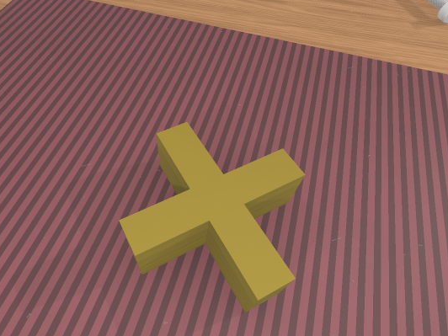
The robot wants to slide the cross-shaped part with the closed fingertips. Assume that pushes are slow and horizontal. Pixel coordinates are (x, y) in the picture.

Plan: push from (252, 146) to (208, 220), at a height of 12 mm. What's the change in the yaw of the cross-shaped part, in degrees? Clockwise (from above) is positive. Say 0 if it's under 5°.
0
